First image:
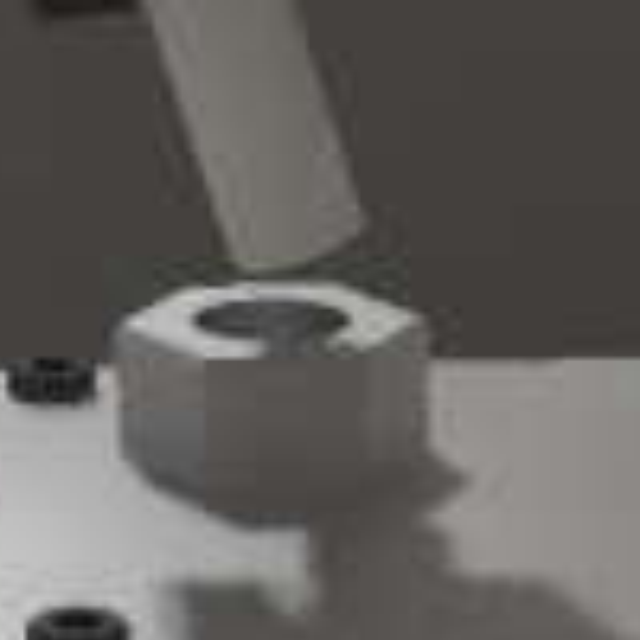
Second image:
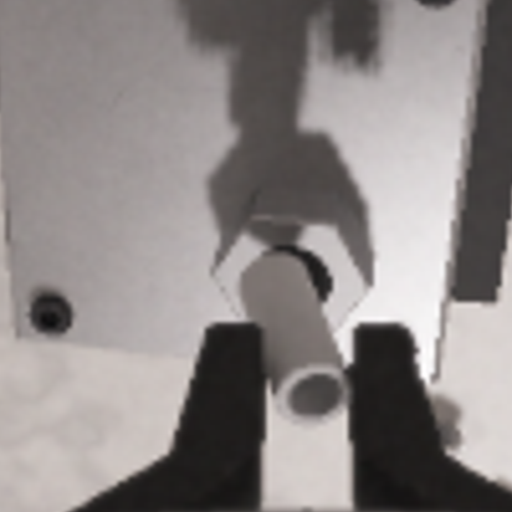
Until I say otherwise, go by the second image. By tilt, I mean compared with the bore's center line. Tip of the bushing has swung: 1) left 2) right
1
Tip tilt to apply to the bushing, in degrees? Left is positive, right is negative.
-17.8°
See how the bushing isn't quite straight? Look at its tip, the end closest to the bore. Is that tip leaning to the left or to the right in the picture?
Left
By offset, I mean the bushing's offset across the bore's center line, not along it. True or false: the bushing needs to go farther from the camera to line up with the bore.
True
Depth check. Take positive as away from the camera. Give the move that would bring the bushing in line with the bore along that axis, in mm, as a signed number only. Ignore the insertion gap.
+2.5
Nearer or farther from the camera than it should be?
nearer
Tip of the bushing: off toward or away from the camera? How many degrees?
Away, 3.8°
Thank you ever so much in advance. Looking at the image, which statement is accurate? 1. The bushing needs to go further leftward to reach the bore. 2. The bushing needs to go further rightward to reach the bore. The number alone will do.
2
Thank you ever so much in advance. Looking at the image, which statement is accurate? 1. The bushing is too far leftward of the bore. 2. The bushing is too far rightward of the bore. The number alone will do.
1
